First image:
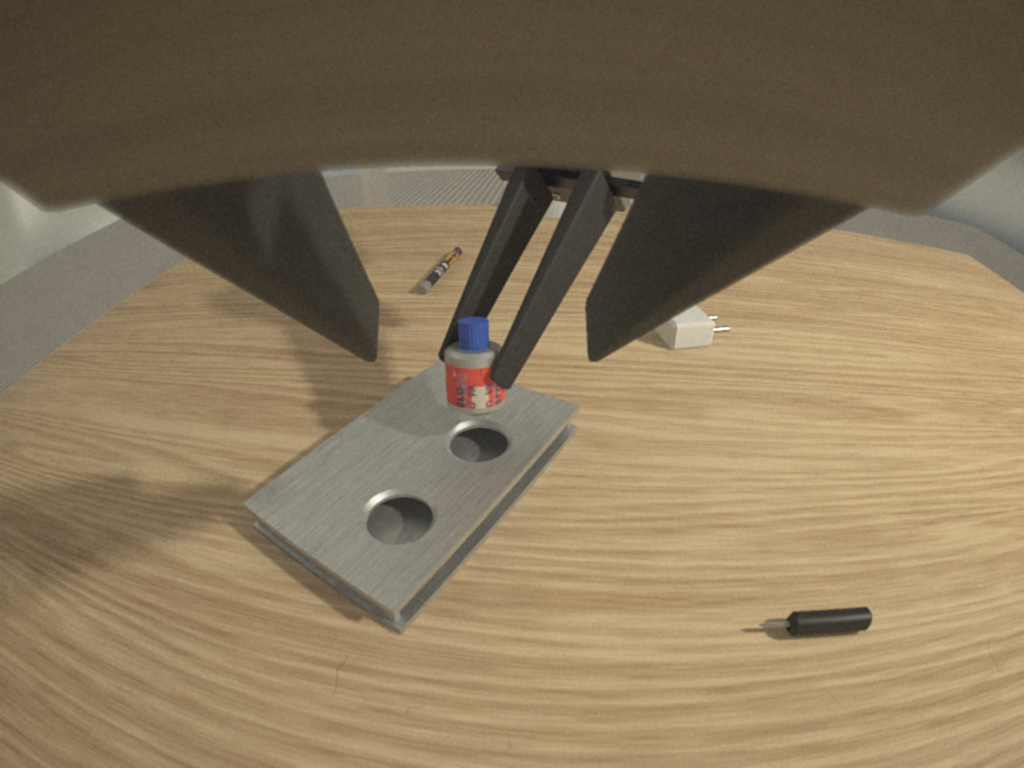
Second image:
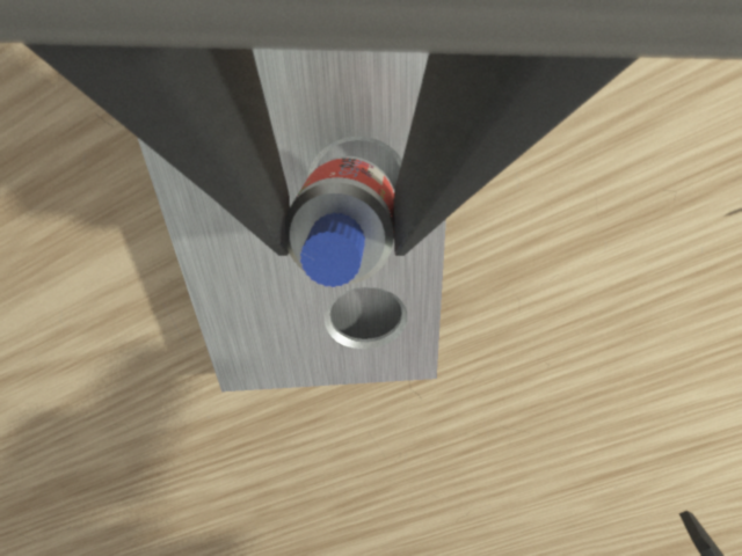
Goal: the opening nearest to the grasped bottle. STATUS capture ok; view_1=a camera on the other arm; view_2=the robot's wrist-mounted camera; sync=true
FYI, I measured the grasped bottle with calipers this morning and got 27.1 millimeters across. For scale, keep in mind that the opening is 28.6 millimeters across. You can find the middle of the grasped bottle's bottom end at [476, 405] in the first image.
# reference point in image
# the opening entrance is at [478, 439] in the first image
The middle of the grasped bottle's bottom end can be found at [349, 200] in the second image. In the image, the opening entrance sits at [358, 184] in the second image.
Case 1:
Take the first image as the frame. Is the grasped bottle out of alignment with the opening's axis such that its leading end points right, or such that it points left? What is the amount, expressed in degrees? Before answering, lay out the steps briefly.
Leading end at [476, 405]
30 mm back along its center line: [474, 344]
If it were straight, that would be at [472, 349]
The difference has a component of 2.0 px right
At about 2.26 px/mm, that's 2.0 / 2.26 = 0.9 mm
Its back end leans asin(0.9 / 30) = 2° that way, so its leading end points left
Final answer: left, 2°
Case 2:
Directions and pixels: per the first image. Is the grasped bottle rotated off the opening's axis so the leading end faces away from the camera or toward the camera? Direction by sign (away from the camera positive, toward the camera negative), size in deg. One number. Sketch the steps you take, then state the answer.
If it were straight, the grasped bottle would be seen about 55° from end-on
It's seen about 67° from end-on
Its back end leans 67 - 55 = 12° away from the camera, so its leading end points toward the camera
Final answer: -12
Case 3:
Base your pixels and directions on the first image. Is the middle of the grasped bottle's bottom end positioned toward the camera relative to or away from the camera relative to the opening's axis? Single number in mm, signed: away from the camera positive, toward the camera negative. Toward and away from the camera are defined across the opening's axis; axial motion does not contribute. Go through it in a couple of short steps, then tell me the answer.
The first image: leading end at [476, 405], opening at [478, 439]
The second image: leading end at [349, 200], opening at [358, 184]
Let g be the gap along the axis, d the offset away from the first image's camera, and s the offset to the right in the first image
s ≈ 0.0 mm
In the first image it looks 15.9 mm out along the axis: 0.78 g + 0.63 d = 15.9
In the second image it looks 4.4 mm out along the axis: 0.46 g - 0.71 d - 0.54 s = 4.4
Solving: g = 16.7 mm, d = 4.6 mm
Final answer: 4.6
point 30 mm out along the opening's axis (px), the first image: [474, 387]
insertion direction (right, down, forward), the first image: [0.02, 0.84, 0.54]
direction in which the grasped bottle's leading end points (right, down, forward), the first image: [0.01, 0.94, 0.35]
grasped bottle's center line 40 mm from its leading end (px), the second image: [331, 258]
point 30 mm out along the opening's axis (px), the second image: [361, 235]
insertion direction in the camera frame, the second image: [-0.05, -0.61, 0.79]
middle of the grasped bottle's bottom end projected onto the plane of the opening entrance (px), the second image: [348, 174]
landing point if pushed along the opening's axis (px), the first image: [478, 433]
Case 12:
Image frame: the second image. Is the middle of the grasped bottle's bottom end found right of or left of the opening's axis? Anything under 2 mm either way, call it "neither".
left
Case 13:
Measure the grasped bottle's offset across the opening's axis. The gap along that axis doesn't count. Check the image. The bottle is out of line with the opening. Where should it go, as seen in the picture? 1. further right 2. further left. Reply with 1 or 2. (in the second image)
1
